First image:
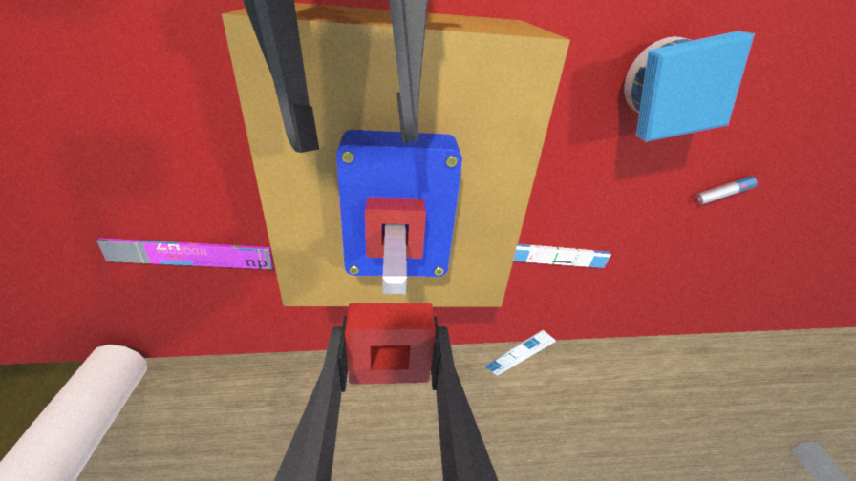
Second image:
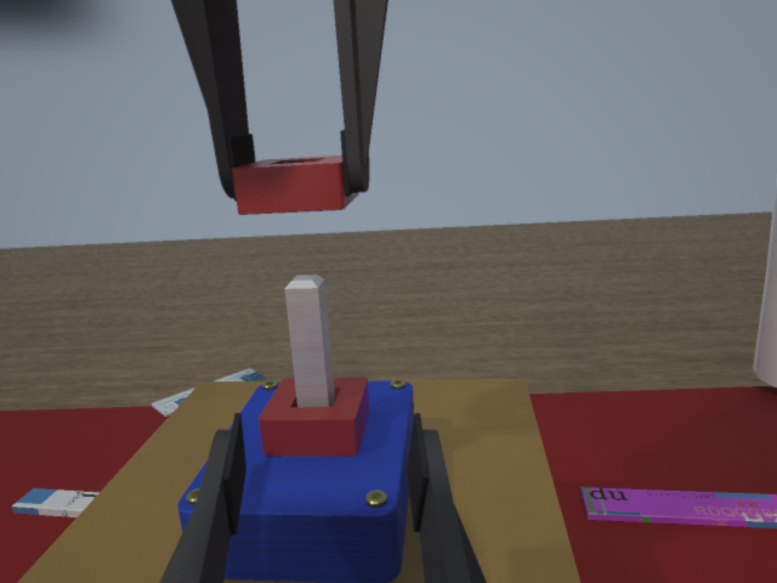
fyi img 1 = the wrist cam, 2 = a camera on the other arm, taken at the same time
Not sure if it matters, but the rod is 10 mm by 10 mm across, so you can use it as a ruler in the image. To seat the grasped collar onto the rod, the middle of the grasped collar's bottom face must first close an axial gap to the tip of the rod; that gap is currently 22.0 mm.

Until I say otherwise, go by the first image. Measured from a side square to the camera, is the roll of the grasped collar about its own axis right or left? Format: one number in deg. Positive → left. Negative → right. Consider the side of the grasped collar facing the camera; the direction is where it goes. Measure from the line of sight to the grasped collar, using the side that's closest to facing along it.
0
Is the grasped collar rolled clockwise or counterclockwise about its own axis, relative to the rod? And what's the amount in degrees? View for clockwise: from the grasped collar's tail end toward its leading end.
0°
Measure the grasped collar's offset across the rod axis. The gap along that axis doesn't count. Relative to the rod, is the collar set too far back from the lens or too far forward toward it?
Too far back from the lens, 1.1 mm.
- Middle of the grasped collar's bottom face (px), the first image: (390, 330)
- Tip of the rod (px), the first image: (394, 288)
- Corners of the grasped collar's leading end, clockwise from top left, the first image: (348, 302), (432, 302), (426, 355), (352, 356)
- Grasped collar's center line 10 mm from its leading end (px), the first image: (390, 352)
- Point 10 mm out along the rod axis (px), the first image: (394, 305)
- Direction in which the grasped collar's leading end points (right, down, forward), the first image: [-0.07, -0.58, 0.81]
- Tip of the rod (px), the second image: (304, 277)
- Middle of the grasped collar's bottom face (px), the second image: (302, 204)
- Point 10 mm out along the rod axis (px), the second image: (301, 245)
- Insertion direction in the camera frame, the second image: [0.06, 0.96, 0.29]
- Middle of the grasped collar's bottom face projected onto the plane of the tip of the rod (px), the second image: (309, 276)
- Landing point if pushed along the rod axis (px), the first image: (391, 290)
